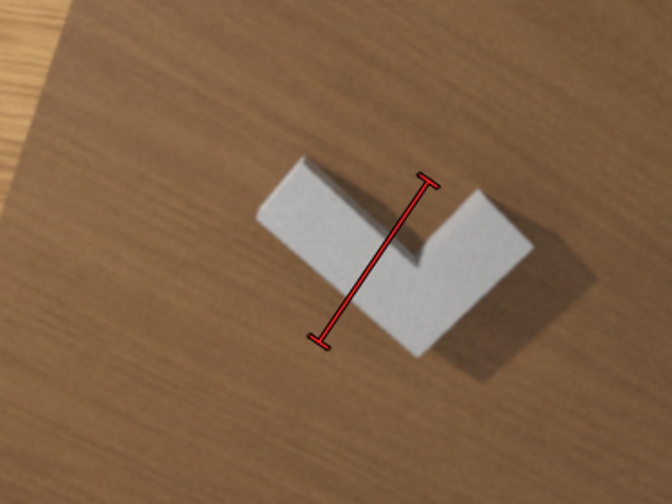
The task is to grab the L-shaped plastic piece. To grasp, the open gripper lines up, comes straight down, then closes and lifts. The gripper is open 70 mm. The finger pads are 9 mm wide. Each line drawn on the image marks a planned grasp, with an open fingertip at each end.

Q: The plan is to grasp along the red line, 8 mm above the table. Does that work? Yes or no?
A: Yes
